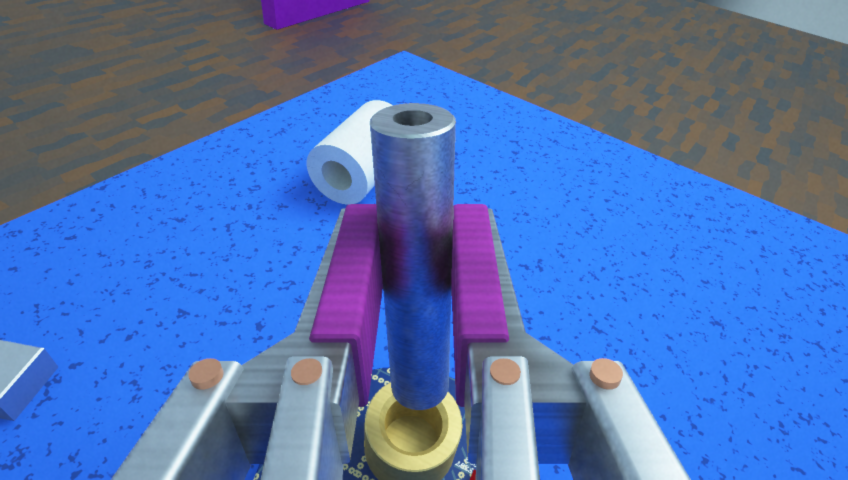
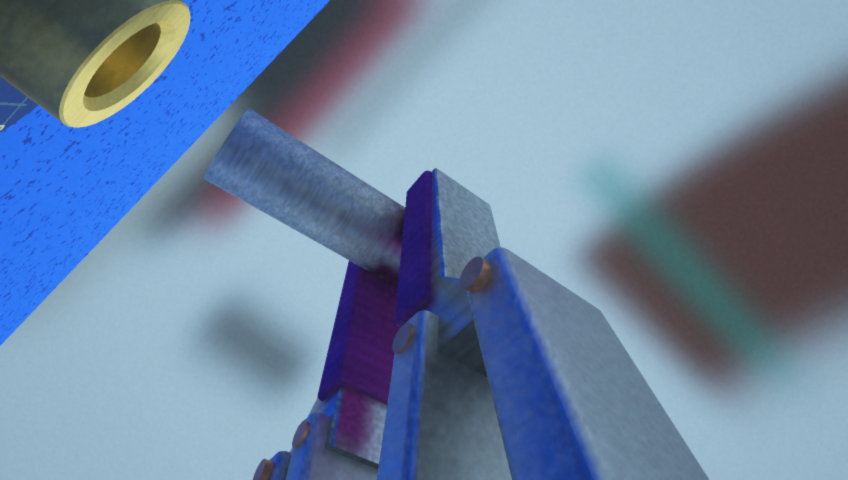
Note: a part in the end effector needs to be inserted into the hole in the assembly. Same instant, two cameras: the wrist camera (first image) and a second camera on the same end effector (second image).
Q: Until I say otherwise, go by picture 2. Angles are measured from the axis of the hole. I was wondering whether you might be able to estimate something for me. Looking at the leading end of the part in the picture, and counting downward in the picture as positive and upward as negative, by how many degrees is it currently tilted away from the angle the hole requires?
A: +9°
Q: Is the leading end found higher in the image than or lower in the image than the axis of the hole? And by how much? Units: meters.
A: 0.000 m
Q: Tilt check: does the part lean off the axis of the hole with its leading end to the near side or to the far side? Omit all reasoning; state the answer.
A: Near side
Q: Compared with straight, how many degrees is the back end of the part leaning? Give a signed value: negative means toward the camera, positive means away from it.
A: +3°
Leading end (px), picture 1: [420, 384]
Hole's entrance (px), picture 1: [414, 420]
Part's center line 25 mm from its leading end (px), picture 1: [418, 323]
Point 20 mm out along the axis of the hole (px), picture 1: [419, 387]
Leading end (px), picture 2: [227, 143]
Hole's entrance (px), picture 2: [131, 67]
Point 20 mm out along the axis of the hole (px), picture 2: [222, 141]
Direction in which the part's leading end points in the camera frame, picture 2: [-0.79, -0.50, -0.35]
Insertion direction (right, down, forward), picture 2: [-0.71, -0.64, -0.29]
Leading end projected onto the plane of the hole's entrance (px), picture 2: [133, 66]
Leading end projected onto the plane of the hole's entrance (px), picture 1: [414, 418]
